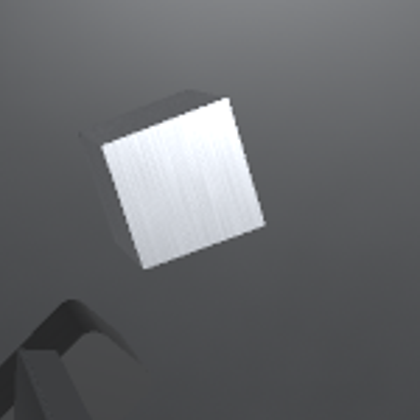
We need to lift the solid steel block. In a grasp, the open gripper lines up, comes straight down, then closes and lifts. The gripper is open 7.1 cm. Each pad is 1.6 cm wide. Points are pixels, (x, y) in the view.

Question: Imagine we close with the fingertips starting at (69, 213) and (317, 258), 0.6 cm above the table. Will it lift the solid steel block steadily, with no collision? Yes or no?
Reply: No
